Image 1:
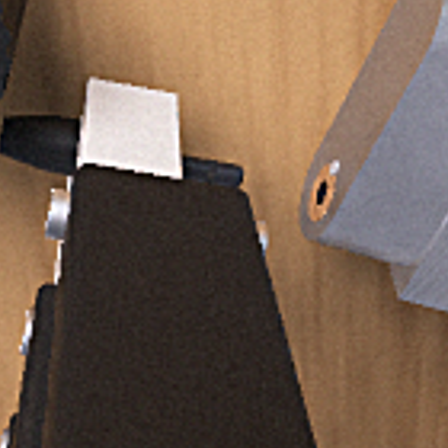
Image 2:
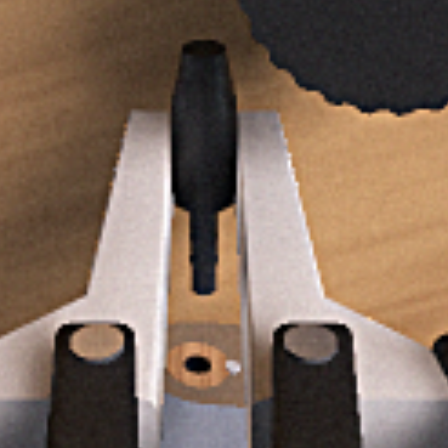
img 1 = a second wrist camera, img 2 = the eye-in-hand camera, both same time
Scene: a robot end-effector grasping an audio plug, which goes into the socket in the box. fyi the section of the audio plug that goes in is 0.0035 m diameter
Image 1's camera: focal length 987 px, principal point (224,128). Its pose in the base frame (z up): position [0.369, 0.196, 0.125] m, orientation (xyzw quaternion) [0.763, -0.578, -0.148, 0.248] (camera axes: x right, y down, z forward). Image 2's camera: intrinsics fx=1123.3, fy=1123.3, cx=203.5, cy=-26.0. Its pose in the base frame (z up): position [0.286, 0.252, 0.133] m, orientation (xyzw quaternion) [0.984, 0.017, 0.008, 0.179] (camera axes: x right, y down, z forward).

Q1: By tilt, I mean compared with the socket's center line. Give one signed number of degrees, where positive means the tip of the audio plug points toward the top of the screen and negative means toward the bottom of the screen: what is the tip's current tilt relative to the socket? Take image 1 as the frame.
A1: 6
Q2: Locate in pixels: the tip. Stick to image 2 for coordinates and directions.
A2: (203,290)
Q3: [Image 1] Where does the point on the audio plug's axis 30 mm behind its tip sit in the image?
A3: (32,140)
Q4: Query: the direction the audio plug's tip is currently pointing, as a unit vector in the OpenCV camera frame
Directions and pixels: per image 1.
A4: [0.97, 0.18, 0.19]
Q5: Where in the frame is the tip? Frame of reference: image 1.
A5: (241,177)
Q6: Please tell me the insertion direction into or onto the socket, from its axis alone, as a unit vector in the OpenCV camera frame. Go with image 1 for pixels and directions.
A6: [0.93, 0.28, 0.25]
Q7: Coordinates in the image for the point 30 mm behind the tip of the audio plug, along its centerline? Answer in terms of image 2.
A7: (203,81)
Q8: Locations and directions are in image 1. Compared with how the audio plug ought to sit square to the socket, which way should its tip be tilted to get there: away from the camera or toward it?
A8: Away from the camera
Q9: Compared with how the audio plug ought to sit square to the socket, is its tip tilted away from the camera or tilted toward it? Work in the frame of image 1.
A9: Toward it
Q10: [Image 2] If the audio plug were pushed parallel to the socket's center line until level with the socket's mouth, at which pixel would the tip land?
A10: (192,368)
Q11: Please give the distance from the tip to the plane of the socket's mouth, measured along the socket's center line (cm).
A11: 1.26 cm
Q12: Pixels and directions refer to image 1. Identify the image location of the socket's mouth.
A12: (321,193)
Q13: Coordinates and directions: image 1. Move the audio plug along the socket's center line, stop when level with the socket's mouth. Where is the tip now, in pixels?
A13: (320,200)
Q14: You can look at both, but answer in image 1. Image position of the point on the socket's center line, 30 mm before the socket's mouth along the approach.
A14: (128,137)
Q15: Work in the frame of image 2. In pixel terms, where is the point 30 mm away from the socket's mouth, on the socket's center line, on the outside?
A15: (226,170)
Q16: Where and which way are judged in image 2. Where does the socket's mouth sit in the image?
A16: (197,364)
